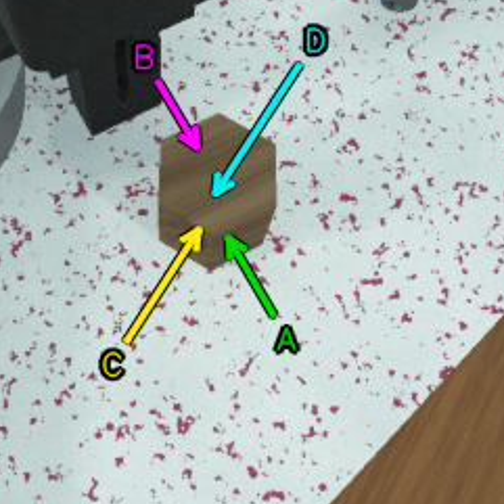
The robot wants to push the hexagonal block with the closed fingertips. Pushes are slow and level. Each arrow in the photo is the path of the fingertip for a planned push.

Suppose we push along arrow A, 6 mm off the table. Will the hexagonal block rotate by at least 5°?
No
